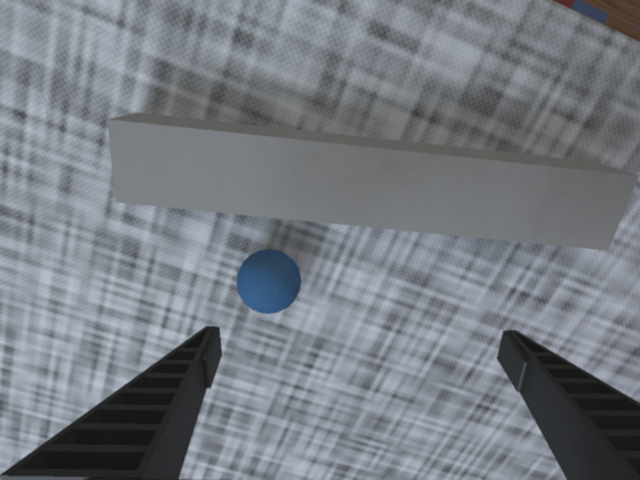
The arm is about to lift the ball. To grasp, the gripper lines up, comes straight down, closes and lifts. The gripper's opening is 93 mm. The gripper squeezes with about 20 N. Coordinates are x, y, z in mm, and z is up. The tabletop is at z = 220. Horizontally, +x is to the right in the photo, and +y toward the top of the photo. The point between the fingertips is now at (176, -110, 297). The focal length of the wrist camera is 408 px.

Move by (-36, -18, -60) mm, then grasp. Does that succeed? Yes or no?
Yes
